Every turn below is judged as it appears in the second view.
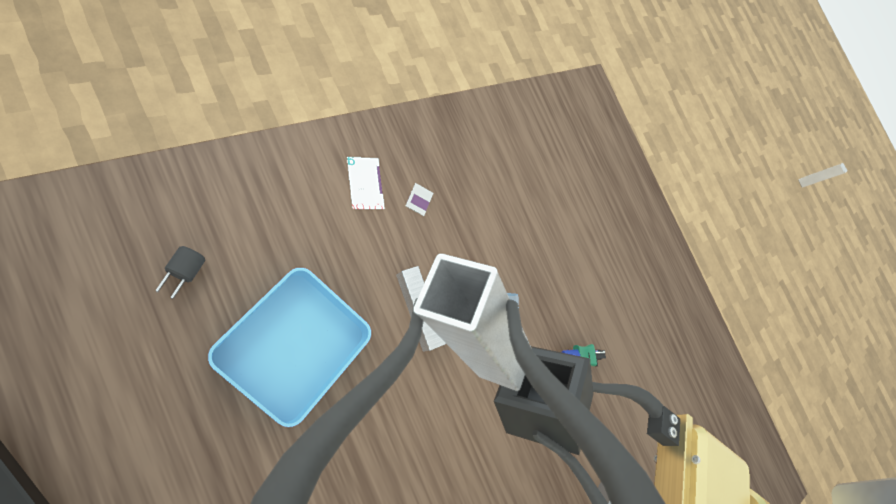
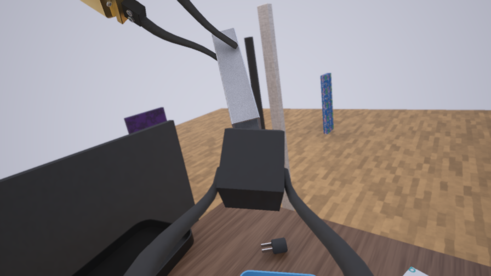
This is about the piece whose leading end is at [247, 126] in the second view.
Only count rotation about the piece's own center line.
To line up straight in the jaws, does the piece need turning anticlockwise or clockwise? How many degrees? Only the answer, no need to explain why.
Clockwise, 20°
